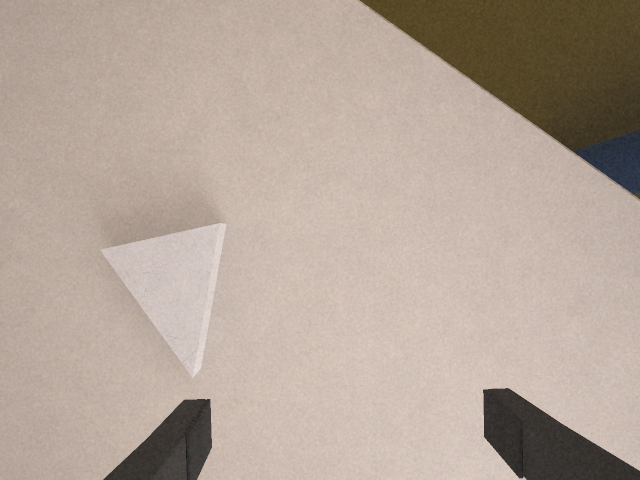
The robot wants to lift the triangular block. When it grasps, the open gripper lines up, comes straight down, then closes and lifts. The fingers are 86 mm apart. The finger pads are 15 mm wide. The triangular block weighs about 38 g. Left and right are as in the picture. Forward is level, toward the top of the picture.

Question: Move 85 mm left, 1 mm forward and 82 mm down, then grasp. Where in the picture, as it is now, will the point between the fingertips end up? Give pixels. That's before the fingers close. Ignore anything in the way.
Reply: (165, 347)

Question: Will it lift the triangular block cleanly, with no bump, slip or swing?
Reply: No

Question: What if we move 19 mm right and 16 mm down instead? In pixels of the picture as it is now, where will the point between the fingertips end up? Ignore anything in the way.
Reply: (398, 397)

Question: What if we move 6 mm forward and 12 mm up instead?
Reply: (351, 415)

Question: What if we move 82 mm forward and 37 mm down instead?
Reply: (340, 174)

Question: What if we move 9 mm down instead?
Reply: (345, 406)
